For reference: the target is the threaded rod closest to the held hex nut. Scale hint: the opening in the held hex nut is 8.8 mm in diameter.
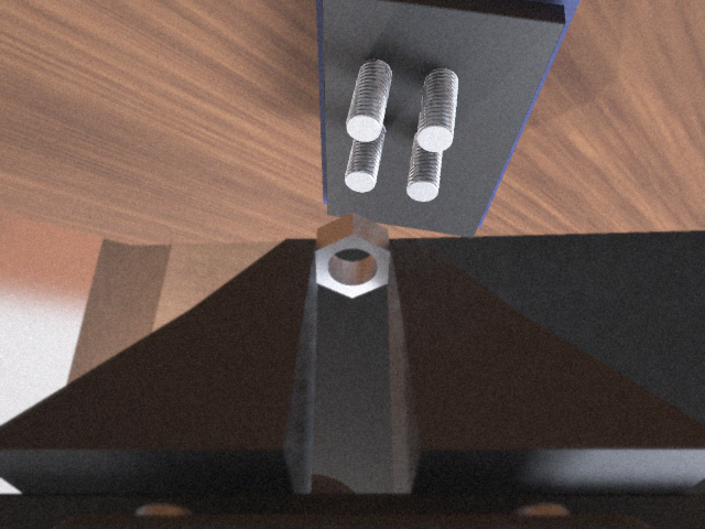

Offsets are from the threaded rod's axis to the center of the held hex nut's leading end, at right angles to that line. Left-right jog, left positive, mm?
2.7 mm
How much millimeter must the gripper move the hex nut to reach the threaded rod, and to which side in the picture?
2.7 mm to the left
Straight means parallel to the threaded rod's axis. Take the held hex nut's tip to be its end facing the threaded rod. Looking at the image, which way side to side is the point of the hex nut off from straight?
Left
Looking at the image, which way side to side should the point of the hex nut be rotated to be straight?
Right
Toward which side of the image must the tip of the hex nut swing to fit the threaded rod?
Right
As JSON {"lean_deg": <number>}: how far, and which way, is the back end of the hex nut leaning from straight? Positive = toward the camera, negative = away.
{"lean_deg": 19.0}
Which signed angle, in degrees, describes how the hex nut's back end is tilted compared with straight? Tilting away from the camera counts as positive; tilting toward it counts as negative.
-19.0°
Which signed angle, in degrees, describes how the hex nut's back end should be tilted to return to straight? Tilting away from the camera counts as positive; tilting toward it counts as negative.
+19.0°
